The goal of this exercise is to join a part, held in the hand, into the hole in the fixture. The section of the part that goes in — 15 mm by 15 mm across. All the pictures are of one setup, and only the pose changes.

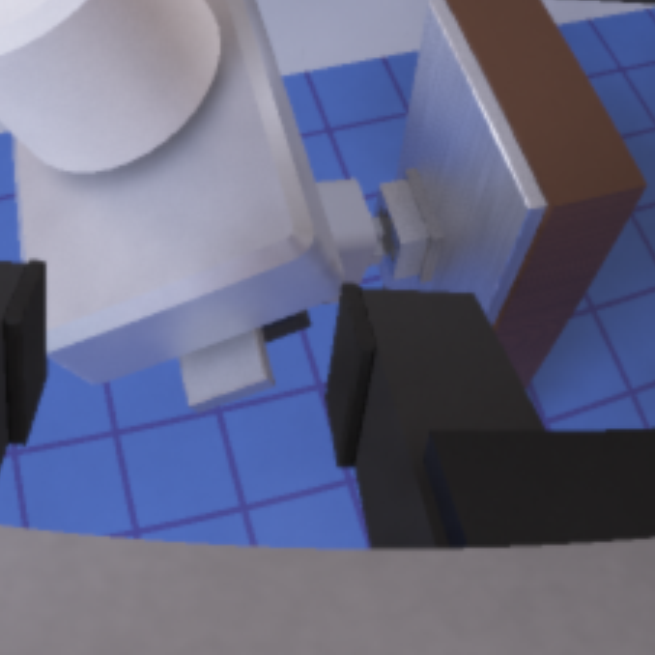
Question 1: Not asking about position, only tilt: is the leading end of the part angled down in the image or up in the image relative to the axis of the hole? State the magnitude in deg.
4 degrees down
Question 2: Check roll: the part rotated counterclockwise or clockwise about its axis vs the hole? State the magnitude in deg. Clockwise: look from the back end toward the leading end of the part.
0 degrees
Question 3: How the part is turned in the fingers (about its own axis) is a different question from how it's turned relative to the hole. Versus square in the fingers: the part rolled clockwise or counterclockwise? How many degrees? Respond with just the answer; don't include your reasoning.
0 degrees
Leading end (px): [375, 238]
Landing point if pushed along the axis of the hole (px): [385, 236]
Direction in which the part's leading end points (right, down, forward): [0.97, -0.08, 0.25]
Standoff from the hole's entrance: 3.1 mm

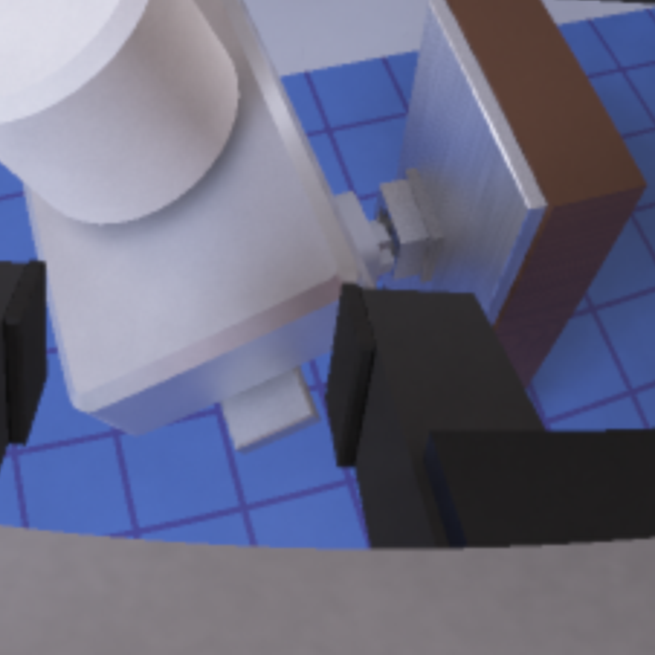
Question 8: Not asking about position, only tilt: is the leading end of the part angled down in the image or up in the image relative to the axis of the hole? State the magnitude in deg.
5 degrees up
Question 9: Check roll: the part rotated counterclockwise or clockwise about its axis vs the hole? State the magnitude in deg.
0 degrees
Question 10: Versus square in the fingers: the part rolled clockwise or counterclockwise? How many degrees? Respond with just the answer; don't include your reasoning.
0 degrees
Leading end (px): [384, 245]
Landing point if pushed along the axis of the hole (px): [390, 243]
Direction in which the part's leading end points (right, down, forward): [0.95, -0.25, 0.18]
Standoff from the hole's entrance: 2.0 mm

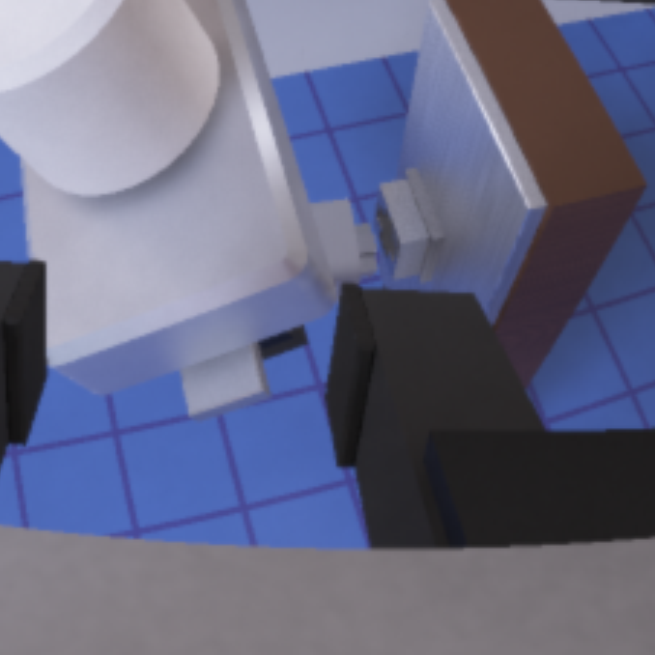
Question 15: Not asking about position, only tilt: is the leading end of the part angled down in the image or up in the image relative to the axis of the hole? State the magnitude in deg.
5 degrees down
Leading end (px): [372, 249]
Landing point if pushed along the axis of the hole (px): [383, 246]
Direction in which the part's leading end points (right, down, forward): [0.99, -0.11, 0.07]
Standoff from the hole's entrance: 3.6 mm

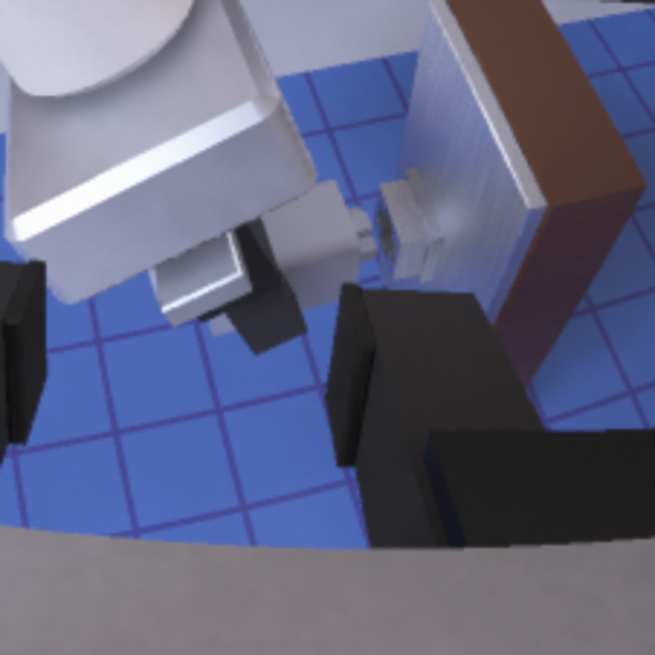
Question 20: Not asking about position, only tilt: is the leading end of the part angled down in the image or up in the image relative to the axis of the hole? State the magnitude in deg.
5 degrees up
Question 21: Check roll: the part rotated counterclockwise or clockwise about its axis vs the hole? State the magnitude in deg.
2 degrees clockwise
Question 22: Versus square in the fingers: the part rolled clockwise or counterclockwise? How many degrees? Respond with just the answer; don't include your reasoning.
19 degrees clockwise
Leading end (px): [368, 231]
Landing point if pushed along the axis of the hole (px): [387, 227]
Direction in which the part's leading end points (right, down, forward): [0.96, -0.26, 0.12]
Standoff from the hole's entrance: 5.9 mm

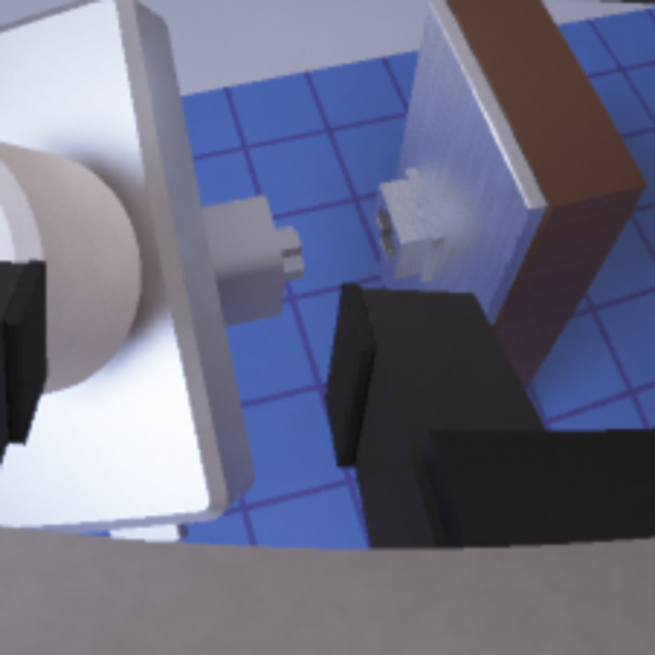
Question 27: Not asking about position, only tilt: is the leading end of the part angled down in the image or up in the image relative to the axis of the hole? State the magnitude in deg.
0 degrees
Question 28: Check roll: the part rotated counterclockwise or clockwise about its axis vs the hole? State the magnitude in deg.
0 degrees
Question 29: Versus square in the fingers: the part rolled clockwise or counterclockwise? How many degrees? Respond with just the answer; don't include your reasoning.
27 degrees counterclockwise
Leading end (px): [298, 251]
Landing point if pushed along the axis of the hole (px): [385, 233]
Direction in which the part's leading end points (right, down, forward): [0.97, -0.18, 0.13]
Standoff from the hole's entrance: 26.9 mm
